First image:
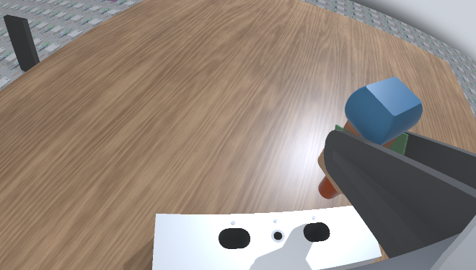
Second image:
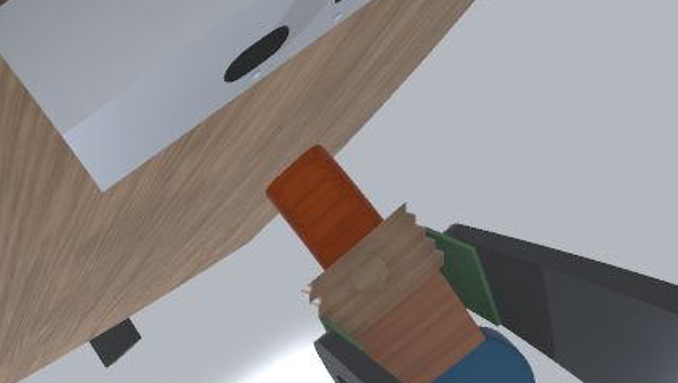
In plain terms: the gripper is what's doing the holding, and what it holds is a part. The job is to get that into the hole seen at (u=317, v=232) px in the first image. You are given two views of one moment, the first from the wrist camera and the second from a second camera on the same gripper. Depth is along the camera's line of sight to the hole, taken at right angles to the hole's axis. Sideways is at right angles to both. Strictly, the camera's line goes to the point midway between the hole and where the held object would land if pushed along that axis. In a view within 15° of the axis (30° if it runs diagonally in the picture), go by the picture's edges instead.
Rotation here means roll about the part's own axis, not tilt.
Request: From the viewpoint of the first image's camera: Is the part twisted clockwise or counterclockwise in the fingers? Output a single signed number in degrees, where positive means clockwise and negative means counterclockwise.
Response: -20
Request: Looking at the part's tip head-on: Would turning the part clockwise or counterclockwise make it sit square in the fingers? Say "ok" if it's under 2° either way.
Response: Counterclockwise
